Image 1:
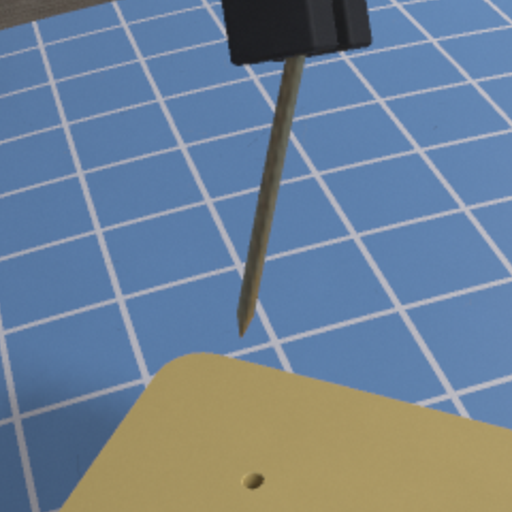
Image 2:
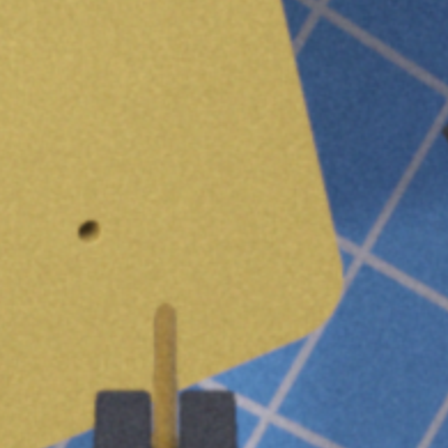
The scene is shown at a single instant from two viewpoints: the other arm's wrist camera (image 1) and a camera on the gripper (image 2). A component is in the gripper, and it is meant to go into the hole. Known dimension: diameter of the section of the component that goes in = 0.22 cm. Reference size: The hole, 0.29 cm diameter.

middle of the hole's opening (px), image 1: [252, 480]
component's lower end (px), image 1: [241, 337]
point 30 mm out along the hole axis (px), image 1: [227, 326]
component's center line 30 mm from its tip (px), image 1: [284, 111]
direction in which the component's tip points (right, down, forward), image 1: [-0.20, 0.82, 0.54]
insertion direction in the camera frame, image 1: [0.06, 0.65, 0.76]
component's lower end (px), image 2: [165, 303]
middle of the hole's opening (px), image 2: [90, 232]
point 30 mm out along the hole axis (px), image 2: [183, 318]
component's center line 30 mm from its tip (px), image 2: [165, 415]
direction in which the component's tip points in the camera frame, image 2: [0.00, -0.13, 0.99]
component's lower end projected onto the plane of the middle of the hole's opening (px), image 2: [81, 225]
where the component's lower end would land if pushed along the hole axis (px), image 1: [262, 478]

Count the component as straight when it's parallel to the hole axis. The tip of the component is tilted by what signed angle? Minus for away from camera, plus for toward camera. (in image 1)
+13°

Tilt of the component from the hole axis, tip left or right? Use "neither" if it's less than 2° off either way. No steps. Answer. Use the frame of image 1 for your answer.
left

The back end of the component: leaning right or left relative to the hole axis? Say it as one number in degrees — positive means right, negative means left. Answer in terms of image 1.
17

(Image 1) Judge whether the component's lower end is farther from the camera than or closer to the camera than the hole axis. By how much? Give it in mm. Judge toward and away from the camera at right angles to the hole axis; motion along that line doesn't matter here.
0 mm

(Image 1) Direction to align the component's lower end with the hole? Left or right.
left

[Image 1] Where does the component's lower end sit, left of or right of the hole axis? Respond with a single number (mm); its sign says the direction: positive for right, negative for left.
2

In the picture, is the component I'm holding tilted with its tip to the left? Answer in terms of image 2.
No

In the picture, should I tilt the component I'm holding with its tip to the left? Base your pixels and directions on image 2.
Yes

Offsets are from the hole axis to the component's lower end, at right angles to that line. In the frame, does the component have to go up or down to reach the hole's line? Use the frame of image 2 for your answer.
It has to go down in the frame.

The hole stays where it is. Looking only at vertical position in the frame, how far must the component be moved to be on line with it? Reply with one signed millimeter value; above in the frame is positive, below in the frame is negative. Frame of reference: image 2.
-1 mm
